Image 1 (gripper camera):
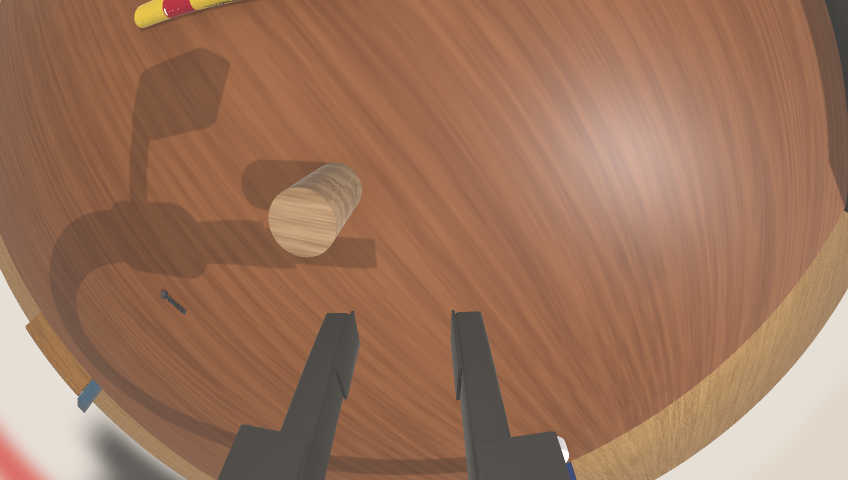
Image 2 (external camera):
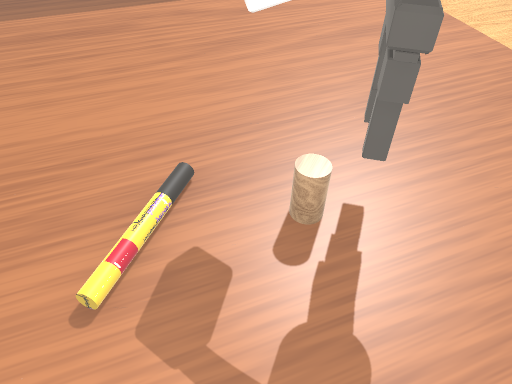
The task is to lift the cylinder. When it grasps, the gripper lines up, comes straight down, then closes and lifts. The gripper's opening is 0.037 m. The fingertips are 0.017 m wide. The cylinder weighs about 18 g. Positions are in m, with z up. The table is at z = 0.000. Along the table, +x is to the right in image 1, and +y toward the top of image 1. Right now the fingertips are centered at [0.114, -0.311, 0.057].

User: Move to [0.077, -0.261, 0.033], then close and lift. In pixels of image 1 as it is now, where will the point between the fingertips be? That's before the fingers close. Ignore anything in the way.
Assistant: [314, 188]

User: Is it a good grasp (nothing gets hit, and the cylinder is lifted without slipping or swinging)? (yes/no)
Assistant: yes

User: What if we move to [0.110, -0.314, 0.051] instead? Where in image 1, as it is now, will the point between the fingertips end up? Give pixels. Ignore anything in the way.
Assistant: [396, 325]

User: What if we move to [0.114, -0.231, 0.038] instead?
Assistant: [401, 110]

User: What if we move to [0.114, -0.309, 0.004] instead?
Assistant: [408, 260]

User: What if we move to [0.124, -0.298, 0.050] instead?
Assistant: [430, 290]
